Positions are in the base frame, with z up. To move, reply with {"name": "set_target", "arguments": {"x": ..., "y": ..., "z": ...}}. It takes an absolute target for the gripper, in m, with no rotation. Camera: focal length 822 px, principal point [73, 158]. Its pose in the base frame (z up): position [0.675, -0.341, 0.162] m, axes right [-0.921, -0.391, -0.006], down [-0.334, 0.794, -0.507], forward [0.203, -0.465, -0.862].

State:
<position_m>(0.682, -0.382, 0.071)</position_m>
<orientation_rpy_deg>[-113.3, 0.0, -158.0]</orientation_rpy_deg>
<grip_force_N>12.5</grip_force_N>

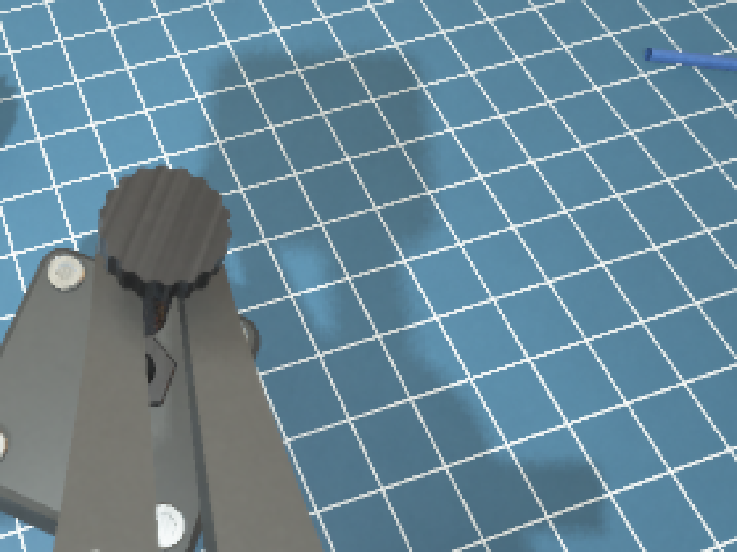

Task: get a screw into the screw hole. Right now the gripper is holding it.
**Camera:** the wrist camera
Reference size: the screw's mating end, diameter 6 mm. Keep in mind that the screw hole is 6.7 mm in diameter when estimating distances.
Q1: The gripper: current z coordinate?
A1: 0.071
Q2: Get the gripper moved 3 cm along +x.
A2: {"name": "set_target", "arguments": {"x": 0.712, "y": -0.382, "z": 0.071}}
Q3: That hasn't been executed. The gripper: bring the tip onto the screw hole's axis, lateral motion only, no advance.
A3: {"name": "set_target", "arguments": {"x": 0.682, "y": -0.382, "z": 0.071}}
